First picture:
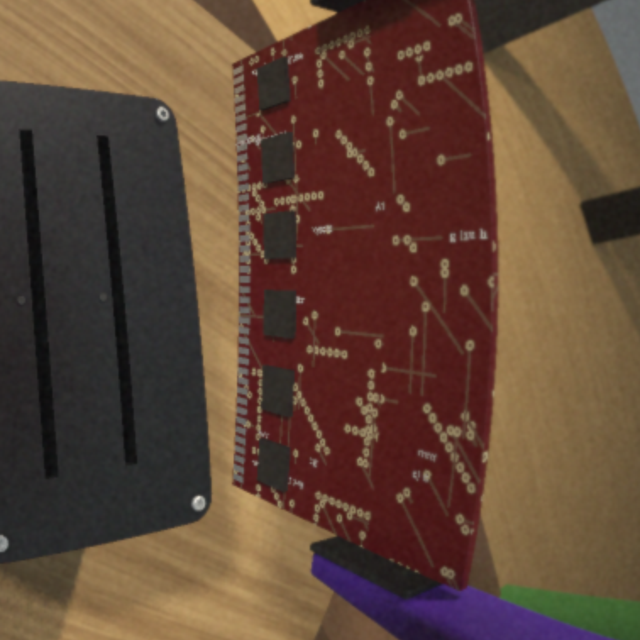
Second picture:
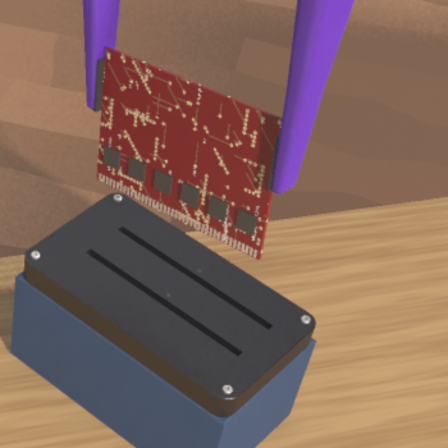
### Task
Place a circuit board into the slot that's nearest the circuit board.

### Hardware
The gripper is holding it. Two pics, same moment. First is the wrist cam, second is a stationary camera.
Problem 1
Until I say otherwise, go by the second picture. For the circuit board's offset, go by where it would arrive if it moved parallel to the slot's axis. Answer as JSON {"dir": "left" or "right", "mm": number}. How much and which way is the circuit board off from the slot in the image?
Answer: {"dir": "left", "mm": 1}

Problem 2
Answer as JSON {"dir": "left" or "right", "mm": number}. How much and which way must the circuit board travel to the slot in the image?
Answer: {"dir": "right", "mm": 1}

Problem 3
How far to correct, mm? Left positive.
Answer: -1 mm

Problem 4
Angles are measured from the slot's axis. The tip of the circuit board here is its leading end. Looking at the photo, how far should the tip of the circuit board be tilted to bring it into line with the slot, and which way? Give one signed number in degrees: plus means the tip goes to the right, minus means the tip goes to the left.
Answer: -4°

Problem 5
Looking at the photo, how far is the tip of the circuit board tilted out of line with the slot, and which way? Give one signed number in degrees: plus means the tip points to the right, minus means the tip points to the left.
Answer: 4°

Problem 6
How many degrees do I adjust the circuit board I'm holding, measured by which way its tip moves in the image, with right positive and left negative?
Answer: -4°

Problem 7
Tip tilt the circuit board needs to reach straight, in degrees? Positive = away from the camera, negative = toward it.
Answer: +10°

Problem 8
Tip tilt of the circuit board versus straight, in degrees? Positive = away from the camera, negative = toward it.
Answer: -10°

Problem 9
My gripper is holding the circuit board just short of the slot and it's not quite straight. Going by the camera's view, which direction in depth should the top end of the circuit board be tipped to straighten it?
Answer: Toward the camera
